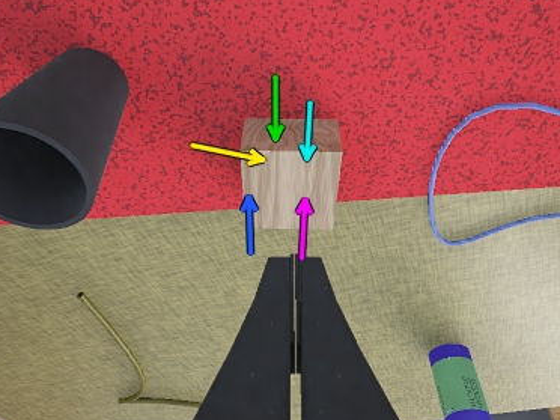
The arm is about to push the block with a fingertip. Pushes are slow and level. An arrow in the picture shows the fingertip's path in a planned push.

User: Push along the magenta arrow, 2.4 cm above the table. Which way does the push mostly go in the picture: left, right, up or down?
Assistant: up

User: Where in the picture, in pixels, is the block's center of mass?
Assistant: (290, 175)

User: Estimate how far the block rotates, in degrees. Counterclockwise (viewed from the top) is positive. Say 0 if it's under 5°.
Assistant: 7
